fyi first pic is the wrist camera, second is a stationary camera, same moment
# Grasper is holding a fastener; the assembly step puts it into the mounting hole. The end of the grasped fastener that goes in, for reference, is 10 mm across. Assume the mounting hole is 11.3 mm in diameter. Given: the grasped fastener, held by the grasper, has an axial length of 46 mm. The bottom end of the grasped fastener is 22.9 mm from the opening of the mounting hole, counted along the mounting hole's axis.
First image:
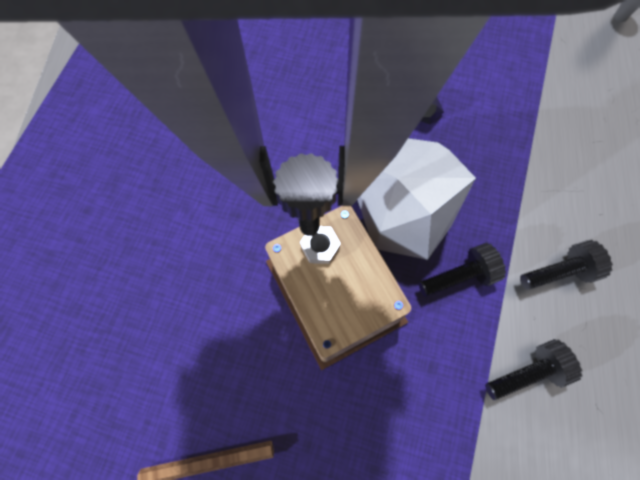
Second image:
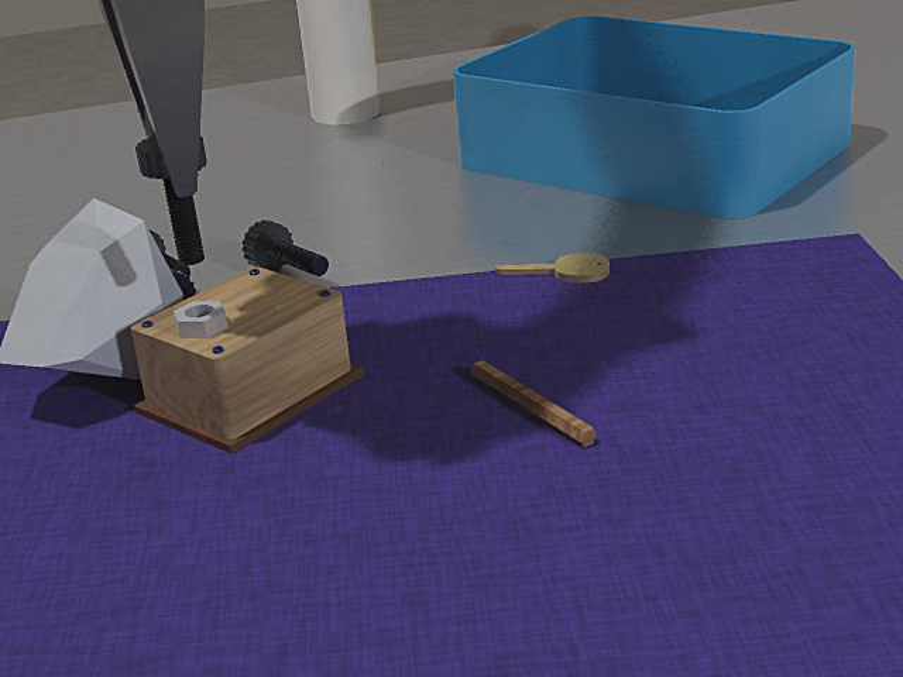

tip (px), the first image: (309, 227)
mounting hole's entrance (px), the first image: (320, 242)
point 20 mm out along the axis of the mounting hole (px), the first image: (319, 229)
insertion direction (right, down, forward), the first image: [0.02, 0.33, 0.94]
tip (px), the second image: (191, 260)
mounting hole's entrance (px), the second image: (199, 311)
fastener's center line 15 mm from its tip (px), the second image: (184, 223)
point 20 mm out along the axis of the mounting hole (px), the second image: (190, 263)
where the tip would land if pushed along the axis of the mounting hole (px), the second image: (201, 315)
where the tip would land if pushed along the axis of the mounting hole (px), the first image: (311, 242)

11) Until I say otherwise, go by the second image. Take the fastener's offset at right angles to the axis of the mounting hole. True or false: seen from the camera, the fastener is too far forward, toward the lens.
True

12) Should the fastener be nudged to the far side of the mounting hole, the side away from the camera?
Yes
